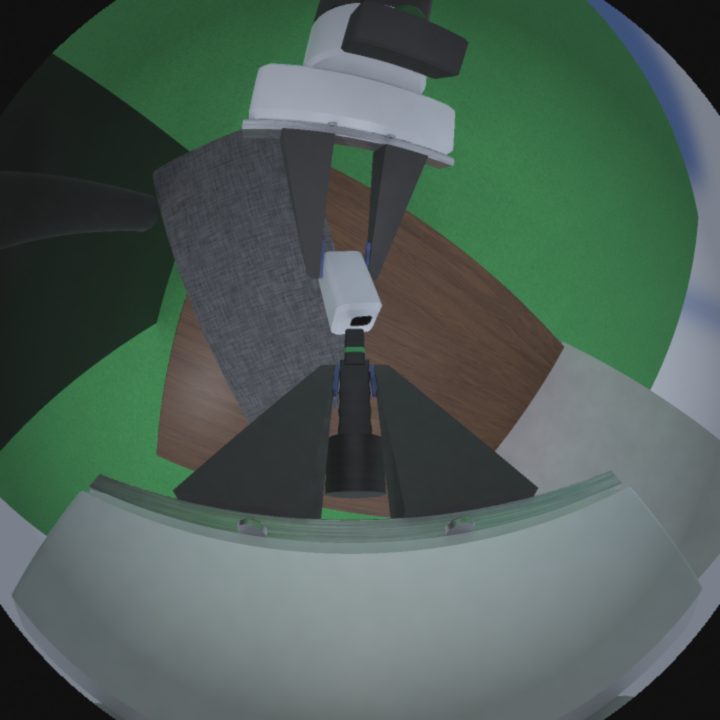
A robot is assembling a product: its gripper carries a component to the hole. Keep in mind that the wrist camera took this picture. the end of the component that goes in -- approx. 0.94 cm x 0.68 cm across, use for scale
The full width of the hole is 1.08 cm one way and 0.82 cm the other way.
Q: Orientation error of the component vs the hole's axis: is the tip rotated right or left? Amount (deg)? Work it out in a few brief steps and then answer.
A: Tip at (354, 332)
50 mm back along its center line: (355, 427)
If it were straight, that would be at (383, 429)
The difference has a component of 24.9 px left
At about 2.41 px/mm, that's 24.9 / 2.41 = 10.3 mm
Its rear end leans asin(10.3 / 50) = 12° that way, so its tip points right
=> Right, 12 degrees

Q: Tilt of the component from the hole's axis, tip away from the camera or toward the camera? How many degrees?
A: Away, 13 degrees

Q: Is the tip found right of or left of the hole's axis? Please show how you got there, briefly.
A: Tip at (354, 332), hole at (361, 321)
Gap along the axis ≈ 8.5 mm
Pushed straight in, it lands at (350, 319)
Its miss has a component of 9.7 px left
Scale that way ≈ 1.92 px/mm
Offset = 9.7 / 1.92 = 5.1 mm
=> Left

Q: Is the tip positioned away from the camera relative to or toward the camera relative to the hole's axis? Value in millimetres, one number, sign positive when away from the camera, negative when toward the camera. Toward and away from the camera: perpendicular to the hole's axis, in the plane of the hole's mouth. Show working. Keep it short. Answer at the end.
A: Tip at (354, 332), hole at (361, 321)
Gap along the axis ≈ 8.5 mm
Pushed straight in, it lands at (350, 319)
Its miss has a component of 5.1 px toward the camera
Scale that way ≈ 1.03 px/mm
Offset = 5.1 / 1.03 = 5.0 mm
=> -5.0
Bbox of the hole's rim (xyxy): [350, 315, 372, 326]
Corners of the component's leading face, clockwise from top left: (345, 328), (363, 328), (363, 337), (345, 337)
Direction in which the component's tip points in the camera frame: [-0.01, -0.80, 0.60]
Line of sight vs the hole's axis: 58 degrees
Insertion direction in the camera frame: [-0.26, -0.87, 0.41]
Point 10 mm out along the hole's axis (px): (366, 336)
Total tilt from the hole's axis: 18 degrees
